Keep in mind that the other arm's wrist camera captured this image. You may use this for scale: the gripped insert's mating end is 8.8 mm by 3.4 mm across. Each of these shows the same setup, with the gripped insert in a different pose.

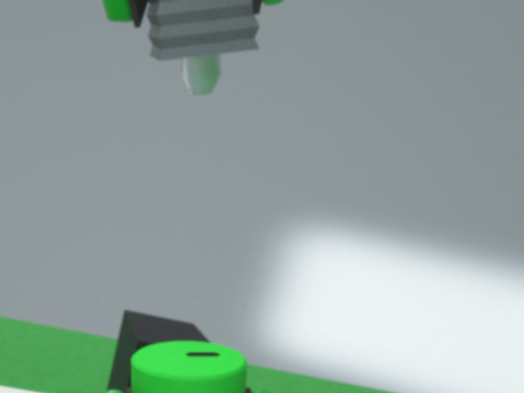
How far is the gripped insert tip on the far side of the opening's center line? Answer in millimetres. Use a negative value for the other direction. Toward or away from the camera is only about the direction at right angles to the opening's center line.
-1
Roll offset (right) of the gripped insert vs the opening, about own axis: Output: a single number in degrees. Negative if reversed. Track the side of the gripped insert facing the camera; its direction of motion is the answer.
4
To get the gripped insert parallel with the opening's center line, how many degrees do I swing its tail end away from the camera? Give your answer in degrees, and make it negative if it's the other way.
13
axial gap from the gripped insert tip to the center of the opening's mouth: 63 mm

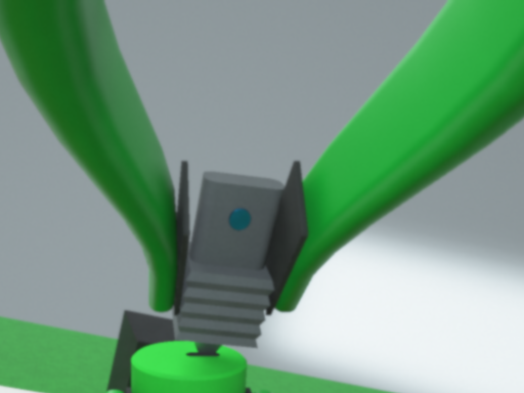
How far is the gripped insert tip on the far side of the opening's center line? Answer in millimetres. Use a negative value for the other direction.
1
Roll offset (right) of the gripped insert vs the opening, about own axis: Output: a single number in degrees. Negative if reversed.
1
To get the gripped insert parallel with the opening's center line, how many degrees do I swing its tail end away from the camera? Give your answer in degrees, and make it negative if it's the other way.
13
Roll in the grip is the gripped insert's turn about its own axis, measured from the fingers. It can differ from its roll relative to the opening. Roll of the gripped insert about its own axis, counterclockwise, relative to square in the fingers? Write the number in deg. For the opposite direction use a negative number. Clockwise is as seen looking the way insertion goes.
1
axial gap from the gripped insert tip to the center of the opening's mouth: 1 mm

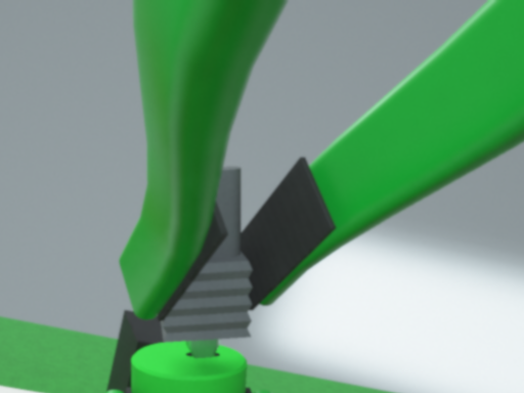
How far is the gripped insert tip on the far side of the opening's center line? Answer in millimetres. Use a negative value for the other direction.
-5
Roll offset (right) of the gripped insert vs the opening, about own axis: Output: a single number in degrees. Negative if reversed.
0
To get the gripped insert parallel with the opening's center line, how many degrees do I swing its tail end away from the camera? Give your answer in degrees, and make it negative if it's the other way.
4
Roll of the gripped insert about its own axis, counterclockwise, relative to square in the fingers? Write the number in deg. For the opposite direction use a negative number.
-24
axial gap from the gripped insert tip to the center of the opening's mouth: 1 mm

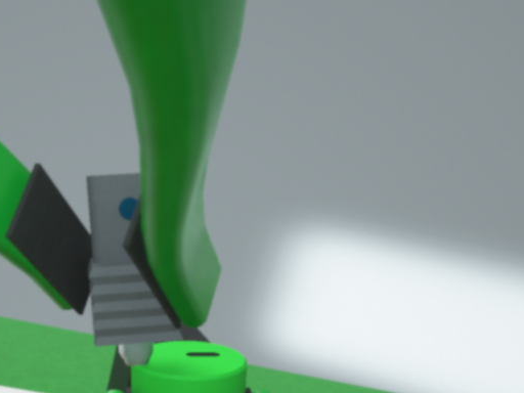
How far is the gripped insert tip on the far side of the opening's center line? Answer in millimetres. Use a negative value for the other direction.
-10
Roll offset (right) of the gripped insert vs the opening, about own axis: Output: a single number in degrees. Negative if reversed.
5
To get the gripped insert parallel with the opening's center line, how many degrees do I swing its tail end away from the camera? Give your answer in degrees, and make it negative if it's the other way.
-1
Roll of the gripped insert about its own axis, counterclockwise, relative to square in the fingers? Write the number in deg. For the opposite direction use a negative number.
31
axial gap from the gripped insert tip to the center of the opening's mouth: 0 mm

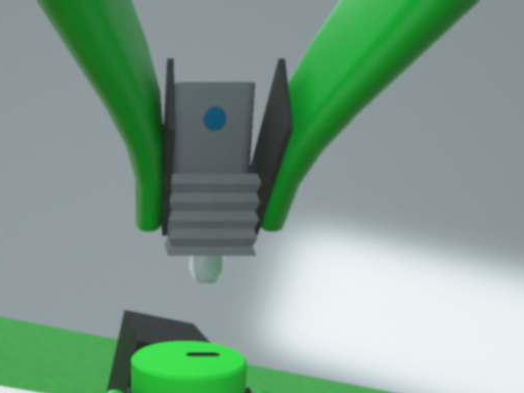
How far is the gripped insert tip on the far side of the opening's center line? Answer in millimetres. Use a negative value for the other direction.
0
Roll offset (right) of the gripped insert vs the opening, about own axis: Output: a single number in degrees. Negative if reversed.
0
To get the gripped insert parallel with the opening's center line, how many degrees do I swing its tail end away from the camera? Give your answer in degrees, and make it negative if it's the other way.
0
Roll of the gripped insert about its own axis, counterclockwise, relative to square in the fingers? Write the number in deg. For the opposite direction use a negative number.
0
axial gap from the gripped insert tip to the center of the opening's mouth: 19 mm

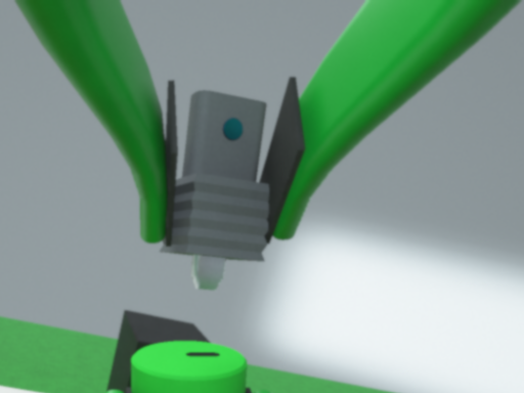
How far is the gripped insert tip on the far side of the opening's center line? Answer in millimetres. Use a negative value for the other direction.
0
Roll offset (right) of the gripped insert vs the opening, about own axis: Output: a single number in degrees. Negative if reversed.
16
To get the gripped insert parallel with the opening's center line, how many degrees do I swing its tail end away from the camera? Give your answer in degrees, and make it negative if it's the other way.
-10
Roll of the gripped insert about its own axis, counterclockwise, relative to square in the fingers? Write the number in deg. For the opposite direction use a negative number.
17
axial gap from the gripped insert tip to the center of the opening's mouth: 18 mm

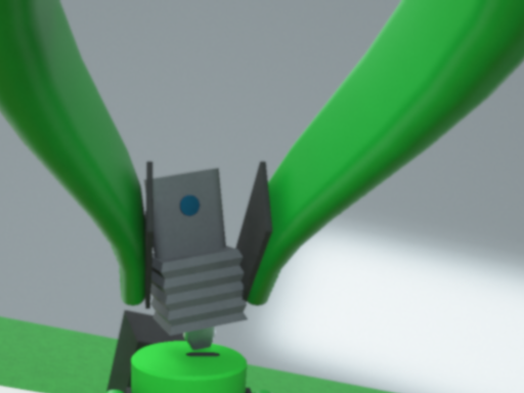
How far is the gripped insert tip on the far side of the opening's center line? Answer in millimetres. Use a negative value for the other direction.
4
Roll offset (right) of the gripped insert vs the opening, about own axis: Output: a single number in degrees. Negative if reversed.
11
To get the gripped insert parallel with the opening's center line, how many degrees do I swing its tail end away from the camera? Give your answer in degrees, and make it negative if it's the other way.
1
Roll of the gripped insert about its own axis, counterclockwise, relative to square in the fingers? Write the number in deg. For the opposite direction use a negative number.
11
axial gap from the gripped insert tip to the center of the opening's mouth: 1 mm

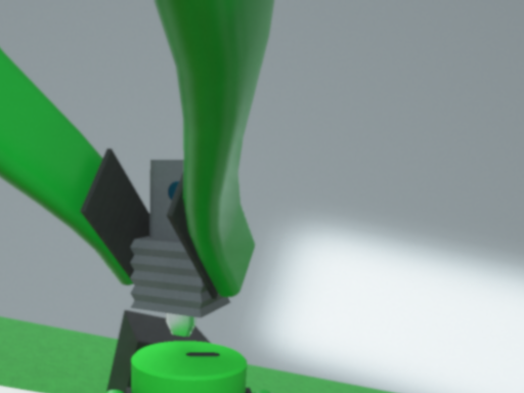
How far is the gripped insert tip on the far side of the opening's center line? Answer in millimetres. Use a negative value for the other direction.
7
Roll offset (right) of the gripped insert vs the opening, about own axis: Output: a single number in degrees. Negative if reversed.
-30
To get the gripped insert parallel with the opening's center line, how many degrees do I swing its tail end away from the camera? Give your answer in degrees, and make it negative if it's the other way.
0
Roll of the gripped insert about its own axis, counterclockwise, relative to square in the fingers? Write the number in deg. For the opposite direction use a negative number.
0
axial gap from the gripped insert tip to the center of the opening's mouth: 3 mm
